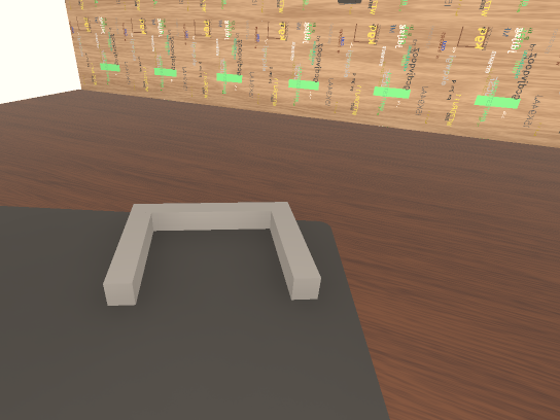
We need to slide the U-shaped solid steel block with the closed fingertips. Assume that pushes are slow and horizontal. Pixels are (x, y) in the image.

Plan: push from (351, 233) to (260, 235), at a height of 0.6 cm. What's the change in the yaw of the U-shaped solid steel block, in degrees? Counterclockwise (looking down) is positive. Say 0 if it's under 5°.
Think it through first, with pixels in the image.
In the image, it goes mostly left.
The center of mass is at (212, 235).
The push's line passes through the center of mass.
Pushing left, through the center of mass, slides it with almost no turn.
Answer: 0
